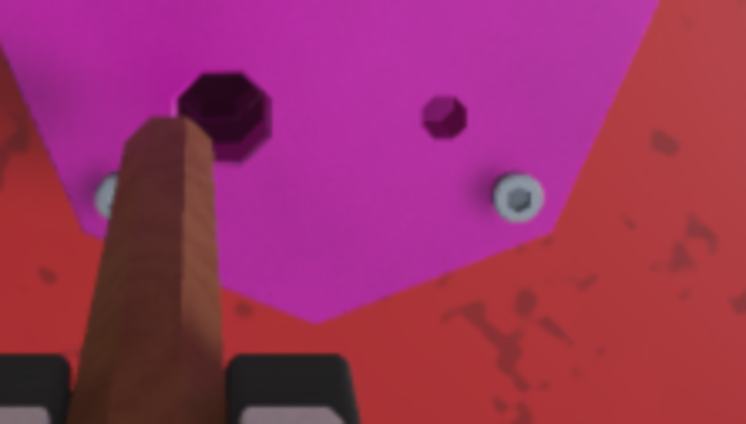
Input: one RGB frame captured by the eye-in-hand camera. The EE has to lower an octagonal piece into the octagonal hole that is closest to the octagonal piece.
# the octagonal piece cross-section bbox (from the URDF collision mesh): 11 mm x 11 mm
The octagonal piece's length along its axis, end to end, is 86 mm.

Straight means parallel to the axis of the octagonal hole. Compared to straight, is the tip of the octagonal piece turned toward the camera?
No
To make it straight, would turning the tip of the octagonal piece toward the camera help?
Yes
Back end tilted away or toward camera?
toward
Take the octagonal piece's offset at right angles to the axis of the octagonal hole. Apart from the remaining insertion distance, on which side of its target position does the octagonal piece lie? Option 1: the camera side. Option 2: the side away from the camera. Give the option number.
2
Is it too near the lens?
No
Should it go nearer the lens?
Yes
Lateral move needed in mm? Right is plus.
7 mm
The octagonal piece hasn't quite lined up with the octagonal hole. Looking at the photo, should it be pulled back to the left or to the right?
It should be pulled back to the right.
